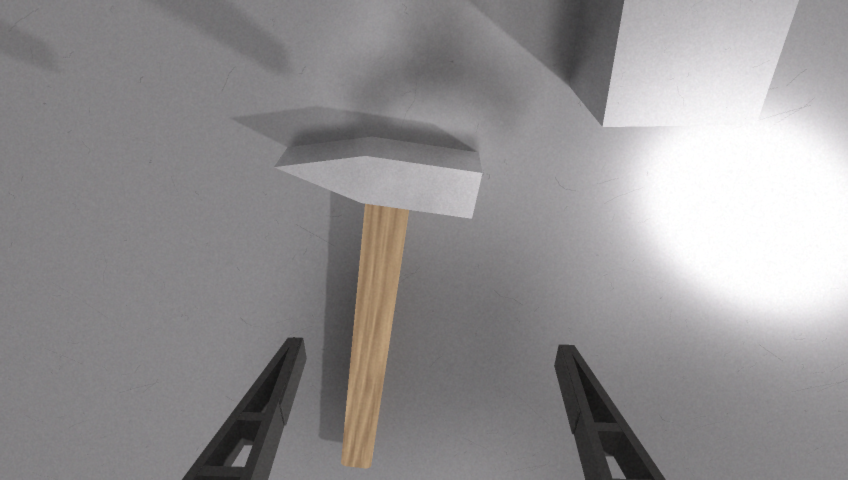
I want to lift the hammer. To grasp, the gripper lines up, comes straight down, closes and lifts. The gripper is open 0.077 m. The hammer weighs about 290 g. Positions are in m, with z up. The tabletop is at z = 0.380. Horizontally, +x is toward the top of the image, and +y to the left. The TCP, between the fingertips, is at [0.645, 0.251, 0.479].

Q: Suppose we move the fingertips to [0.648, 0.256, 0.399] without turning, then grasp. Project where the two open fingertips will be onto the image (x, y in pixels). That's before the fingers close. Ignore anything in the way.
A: [337, 213] and [511, 217]

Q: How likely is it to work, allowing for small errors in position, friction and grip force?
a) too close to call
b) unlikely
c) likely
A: b
